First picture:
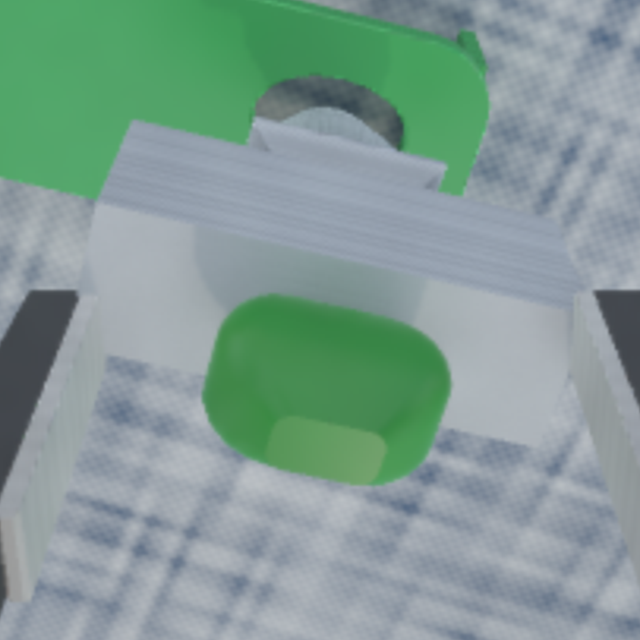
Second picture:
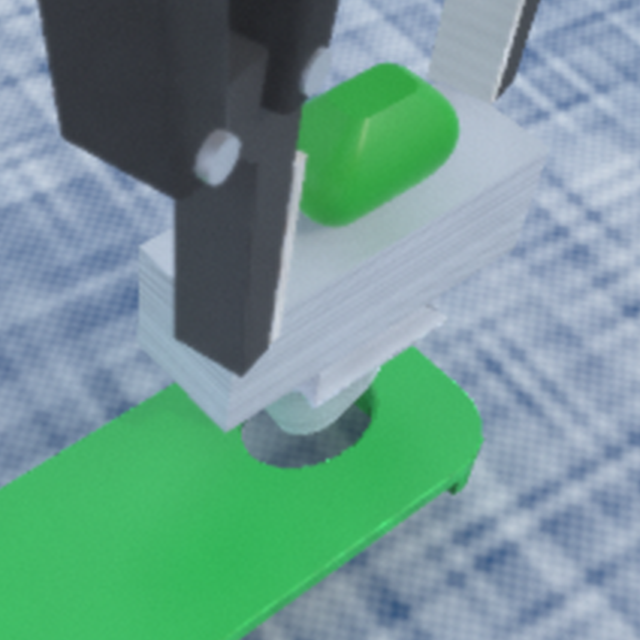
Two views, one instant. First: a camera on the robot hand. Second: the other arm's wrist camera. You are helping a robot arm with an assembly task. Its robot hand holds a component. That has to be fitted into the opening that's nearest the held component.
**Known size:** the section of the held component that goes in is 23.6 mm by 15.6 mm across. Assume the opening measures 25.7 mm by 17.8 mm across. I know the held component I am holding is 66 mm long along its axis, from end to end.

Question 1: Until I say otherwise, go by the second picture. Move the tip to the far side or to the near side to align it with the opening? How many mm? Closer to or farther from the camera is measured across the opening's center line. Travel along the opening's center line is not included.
near side, 0.2 mm

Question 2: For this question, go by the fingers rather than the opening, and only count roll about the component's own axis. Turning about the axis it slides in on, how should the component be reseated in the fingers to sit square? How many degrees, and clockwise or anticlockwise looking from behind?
15 degrees anticlockwise
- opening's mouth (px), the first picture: (329, 128)
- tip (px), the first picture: (330, 132)
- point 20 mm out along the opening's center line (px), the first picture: (328, 193)
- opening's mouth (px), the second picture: (308, 414)
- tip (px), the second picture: (310, 409)
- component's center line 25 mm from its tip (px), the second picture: (329, 309)
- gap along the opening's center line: 1.4 mm
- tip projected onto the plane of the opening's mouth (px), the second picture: (309, 414)
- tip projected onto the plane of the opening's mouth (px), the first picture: (330, 128)

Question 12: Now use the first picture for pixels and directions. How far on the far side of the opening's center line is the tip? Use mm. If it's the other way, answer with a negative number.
0.0
